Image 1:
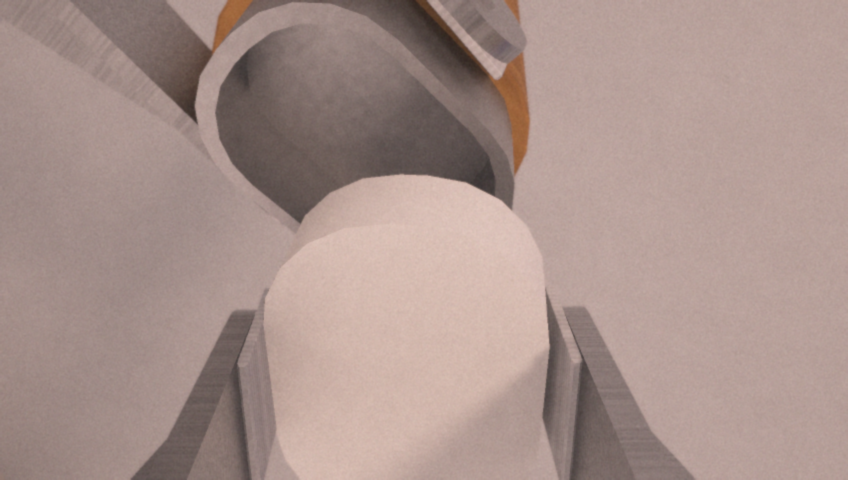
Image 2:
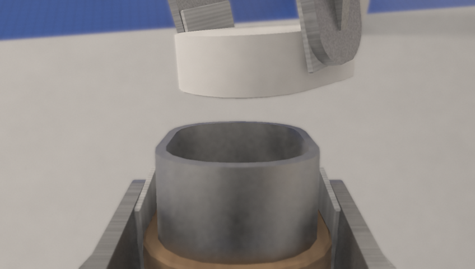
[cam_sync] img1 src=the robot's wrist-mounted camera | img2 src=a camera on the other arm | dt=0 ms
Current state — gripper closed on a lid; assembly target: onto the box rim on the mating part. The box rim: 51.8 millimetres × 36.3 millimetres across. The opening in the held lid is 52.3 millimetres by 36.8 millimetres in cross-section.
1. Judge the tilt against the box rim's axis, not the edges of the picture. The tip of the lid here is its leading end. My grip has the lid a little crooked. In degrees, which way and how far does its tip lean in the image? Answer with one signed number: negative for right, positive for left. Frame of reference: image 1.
-3°
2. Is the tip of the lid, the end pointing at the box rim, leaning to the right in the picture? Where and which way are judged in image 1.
Yes
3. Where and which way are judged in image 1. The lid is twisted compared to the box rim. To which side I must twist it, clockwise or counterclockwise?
Counterclockwise
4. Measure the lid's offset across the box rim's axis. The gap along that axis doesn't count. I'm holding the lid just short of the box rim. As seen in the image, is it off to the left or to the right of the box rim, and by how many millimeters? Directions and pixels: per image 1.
To the right, 13.4 mm
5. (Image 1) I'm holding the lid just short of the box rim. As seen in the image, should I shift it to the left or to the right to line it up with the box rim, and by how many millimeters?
To the left, 13.4 mm
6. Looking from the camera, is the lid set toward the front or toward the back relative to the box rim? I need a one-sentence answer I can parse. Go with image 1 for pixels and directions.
It is set toward the back.
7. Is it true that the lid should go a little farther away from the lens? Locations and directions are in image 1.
No
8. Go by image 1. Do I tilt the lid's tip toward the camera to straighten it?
Yes.
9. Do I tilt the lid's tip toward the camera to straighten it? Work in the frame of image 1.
Yes.
